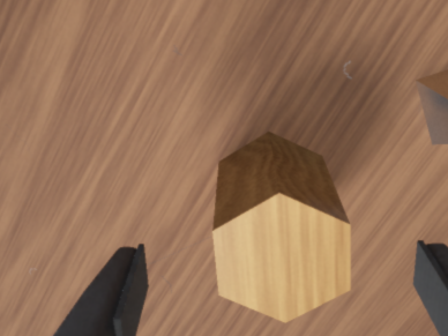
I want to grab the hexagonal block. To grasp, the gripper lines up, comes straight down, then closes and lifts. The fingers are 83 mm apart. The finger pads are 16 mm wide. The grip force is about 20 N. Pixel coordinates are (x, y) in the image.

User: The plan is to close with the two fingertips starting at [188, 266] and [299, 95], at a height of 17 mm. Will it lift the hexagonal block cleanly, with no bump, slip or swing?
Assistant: Yes.
